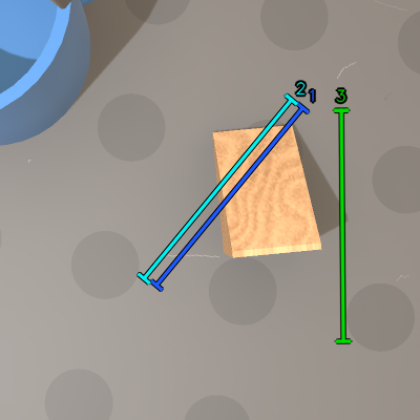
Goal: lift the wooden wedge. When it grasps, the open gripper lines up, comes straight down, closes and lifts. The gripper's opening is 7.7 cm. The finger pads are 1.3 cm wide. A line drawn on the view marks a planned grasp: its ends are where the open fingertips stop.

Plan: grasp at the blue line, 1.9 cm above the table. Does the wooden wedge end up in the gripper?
No.
